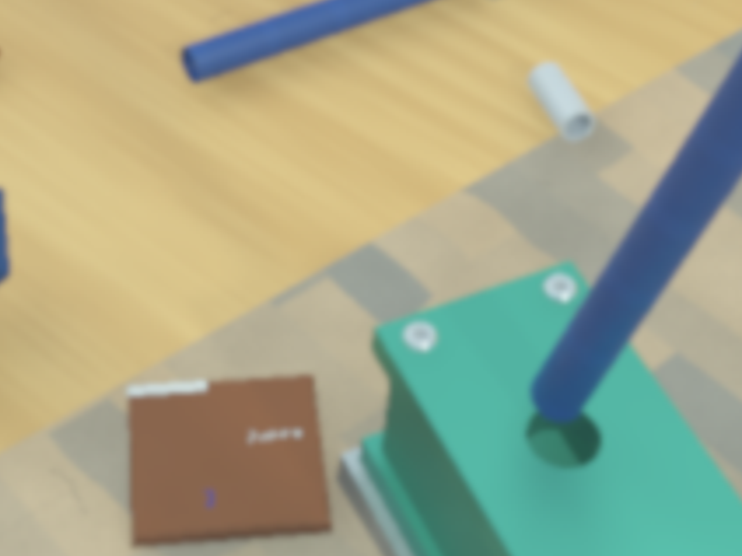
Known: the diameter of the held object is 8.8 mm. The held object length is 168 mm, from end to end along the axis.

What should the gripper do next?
Swing the held object's tail end 12° left and 6° farther from the camera, pivoting on its leading end. Move the held object 2.3 mm right and 4.2 mm closer to the camera. Then slide it straight in.
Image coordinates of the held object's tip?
(556, 396)
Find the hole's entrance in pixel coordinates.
(563, 436)
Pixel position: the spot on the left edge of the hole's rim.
(526, 427)
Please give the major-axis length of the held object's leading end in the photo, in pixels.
58
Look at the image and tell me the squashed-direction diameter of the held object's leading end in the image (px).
47
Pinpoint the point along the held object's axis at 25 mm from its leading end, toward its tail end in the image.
(610, 314)
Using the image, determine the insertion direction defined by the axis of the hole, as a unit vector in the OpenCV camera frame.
[-0.05, 0.75, 0.66]
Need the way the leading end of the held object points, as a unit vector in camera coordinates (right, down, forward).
[-0.23, 0.63, 0.74]
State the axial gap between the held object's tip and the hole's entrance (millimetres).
3.8
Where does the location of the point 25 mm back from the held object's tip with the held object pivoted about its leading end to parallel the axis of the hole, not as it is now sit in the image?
(578, 290)
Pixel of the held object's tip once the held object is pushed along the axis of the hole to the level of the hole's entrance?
(553, 411)
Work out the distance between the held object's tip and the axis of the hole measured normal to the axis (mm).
4.8
